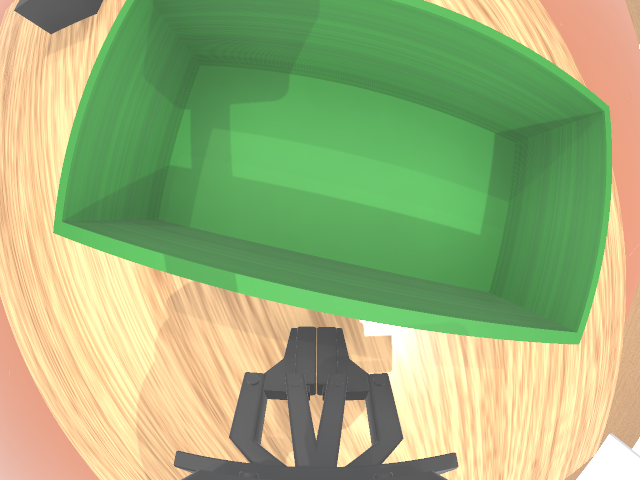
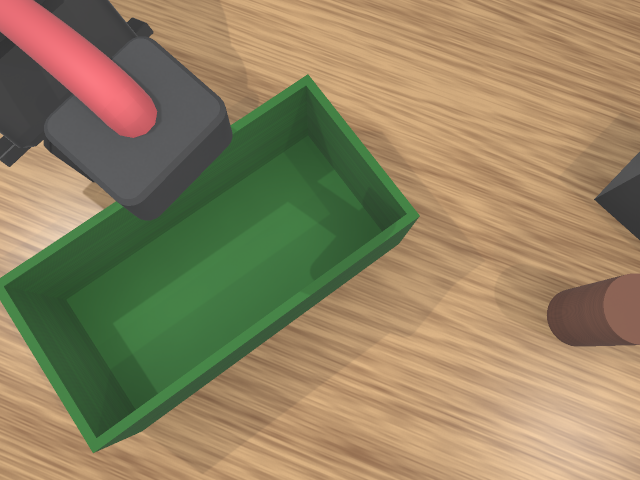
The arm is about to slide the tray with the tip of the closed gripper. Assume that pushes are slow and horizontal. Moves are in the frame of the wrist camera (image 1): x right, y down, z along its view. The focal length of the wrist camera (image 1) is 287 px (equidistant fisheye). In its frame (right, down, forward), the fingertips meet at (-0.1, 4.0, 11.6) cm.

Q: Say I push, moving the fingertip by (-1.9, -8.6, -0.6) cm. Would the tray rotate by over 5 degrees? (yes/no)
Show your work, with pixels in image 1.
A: The push goes from (316, 334) to (270, 126).
In image 1, it goes mostly up.
The center of mass is at (356, 159). Projected to the push's height, it's at (349, 168).
The push's line passes left of the center of mass.
Pushing up, left of the center of mass, turns it clockwise.
Answer: yes
